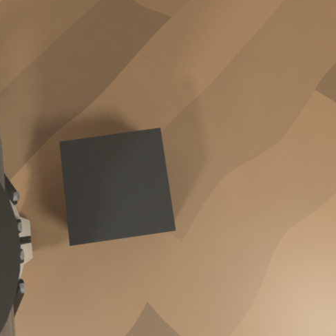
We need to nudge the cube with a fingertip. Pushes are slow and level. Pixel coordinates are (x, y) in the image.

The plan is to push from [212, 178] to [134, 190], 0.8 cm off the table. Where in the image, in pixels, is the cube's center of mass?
[120, 188]

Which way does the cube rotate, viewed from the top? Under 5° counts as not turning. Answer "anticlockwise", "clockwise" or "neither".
neither
